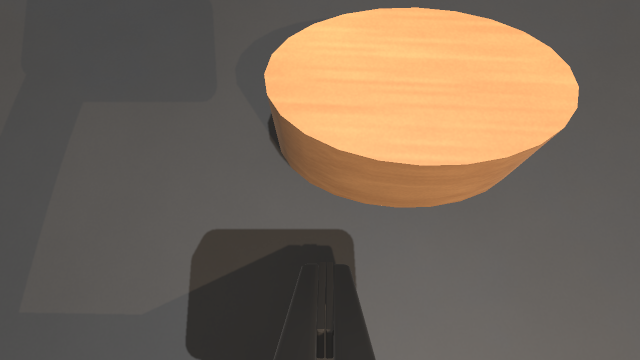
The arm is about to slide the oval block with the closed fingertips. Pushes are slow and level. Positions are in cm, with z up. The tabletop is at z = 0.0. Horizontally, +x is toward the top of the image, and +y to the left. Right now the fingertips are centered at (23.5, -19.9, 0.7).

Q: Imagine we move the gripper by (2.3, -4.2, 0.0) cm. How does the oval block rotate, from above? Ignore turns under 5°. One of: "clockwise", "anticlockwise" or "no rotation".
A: anticlockwise

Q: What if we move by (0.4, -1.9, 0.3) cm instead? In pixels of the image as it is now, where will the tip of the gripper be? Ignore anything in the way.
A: (395, 258)
